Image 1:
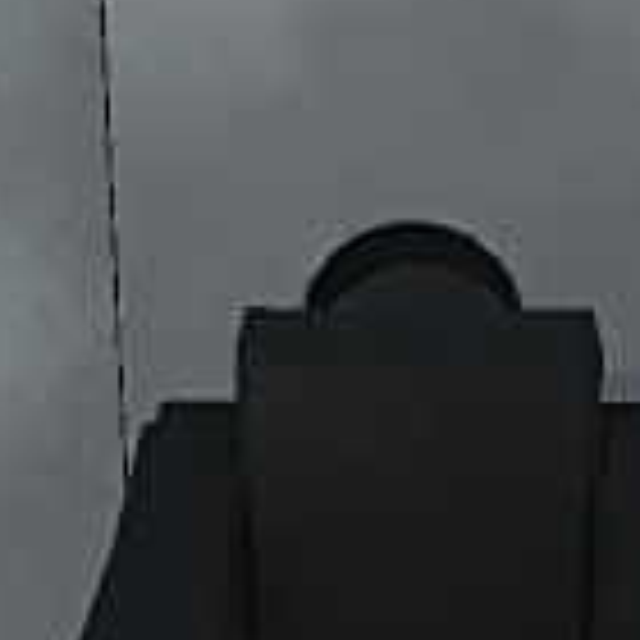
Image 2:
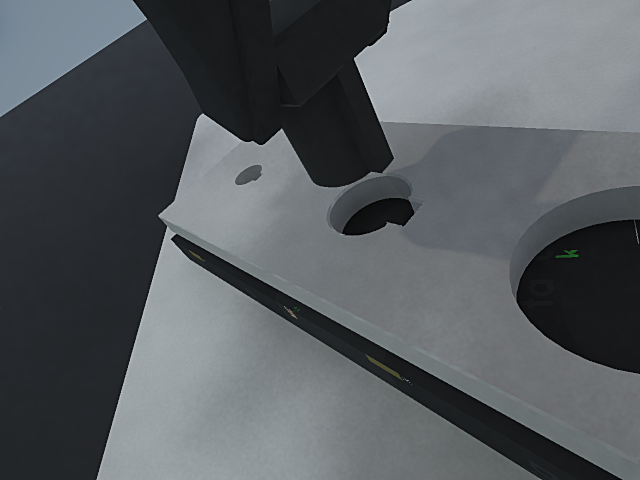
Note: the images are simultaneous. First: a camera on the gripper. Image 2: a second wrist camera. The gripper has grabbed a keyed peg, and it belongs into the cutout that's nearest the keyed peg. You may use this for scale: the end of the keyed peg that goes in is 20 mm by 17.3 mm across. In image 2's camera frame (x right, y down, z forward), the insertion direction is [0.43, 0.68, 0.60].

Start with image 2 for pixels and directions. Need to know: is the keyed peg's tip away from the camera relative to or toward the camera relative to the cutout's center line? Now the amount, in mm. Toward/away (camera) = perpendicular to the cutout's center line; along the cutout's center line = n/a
Away, 1.1 mm

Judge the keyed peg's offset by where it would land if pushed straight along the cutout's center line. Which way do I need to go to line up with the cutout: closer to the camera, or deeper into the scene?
Closer to the camera.

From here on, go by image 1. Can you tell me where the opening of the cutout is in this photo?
(412, 331)

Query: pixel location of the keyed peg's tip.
(419, 360)

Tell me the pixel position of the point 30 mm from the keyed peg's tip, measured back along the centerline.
(418, 507)

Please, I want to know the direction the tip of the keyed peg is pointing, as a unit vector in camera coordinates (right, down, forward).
[0.01, -0.34, 0.94]

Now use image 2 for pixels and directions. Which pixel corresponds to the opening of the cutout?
(368, 202)

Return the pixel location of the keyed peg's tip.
(348, 164)

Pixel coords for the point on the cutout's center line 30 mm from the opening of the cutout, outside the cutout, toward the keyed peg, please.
(310, 84)

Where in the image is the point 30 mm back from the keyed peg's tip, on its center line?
(282, 28)

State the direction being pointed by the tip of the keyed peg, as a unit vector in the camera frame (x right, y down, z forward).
[0.42, 0.68, 0.60]

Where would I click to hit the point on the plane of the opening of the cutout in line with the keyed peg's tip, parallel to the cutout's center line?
(366, 200)

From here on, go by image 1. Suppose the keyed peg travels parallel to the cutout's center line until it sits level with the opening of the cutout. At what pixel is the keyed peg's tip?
(419, 320)
